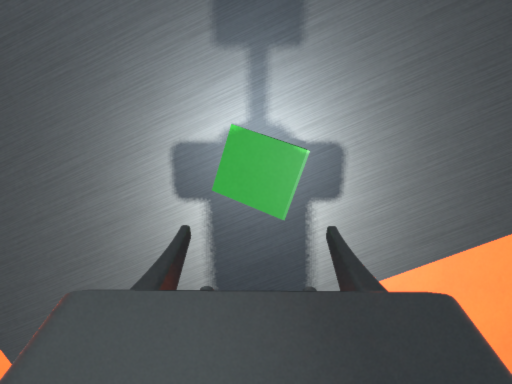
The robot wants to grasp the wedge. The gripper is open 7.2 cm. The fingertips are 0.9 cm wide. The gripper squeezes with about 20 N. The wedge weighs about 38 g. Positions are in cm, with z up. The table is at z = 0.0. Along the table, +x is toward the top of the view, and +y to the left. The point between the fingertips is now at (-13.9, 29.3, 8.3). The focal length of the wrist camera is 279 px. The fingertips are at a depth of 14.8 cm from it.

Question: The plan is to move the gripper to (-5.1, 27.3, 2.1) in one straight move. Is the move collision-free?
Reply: Yes
